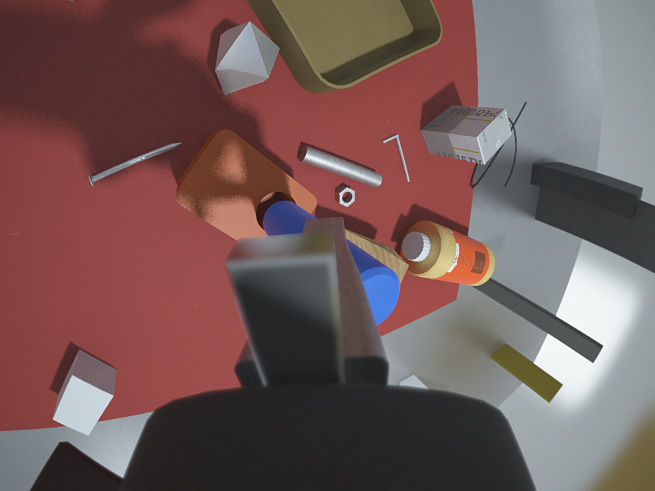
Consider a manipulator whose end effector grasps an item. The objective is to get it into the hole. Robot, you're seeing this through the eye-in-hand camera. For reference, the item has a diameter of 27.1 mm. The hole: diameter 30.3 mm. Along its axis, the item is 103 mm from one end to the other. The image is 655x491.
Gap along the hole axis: 15 mm
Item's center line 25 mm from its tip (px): (295,232)
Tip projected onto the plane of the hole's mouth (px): (275,213)
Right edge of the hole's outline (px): (297,209)
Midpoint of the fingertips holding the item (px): (327,255)
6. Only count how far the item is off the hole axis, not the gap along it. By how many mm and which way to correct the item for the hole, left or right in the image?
1 mm right
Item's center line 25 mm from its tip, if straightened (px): (295,232)
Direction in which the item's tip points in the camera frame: [-0.44, -0.36, 0.82]
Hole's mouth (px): (277,212)
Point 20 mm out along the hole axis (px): (286,221)
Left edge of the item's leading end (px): (265,223)
